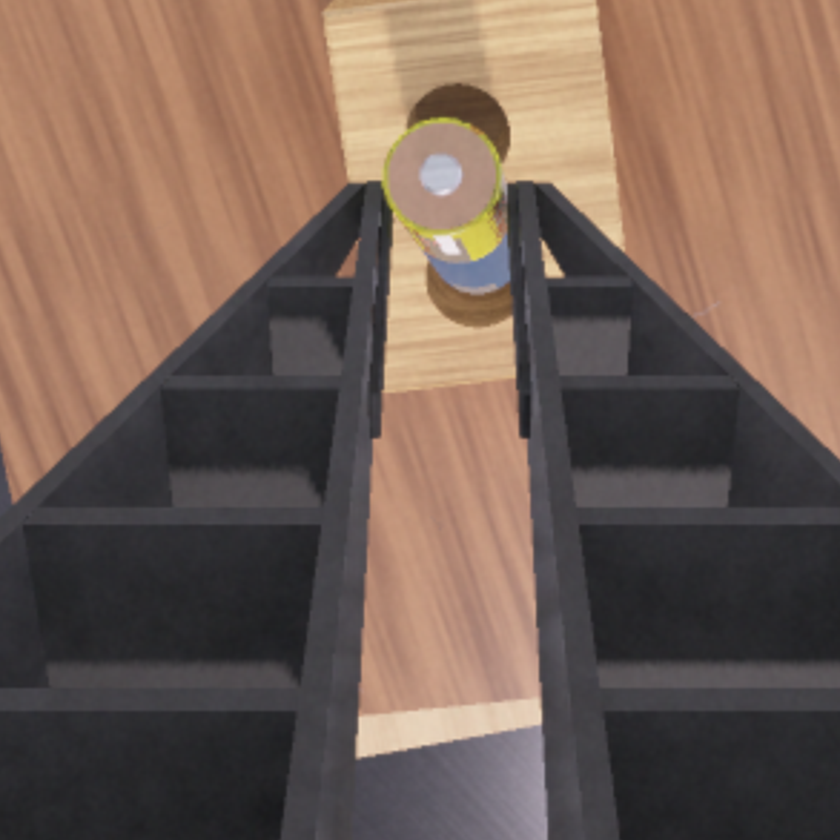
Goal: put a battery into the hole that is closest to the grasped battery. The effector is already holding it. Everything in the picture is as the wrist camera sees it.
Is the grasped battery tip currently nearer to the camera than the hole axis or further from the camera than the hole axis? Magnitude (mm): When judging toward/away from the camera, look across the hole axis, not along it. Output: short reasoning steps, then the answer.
Leading end at (477, 248), hole at (477, 278)
Gap along the axis ≈ 8.6 mm
Pushed straight in, it lands at (479, 229)
Its miss has a component of 48.8 px nearer to the camera
Scale that way ≈ 8.11 px/mm
Offset = 48.8 / 8.11 = 6.0 mm
Final answer: Nearer, 6.0 mm
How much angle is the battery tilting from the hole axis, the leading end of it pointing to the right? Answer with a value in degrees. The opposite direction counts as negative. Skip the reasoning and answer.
5
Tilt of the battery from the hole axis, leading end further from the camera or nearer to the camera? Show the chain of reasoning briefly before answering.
Leading end at (477, 248)
30 mm back along its center line: (455, 203)
If it were straight, that would be at (470, 329)
The difference has a component of 117.4 px nearer to the camera
At about 10.09 px/mm, that's 117.4 / 10.09 = 11.6 mm
Its tail end leans asin(11.6 / 30) = 23° that way, so its leading end points further from the camera
Final answer: Further
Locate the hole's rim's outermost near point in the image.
(481, 228)
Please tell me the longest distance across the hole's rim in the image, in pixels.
104 px
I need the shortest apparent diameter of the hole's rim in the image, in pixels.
99 px
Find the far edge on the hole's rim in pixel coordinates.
(473, 327)
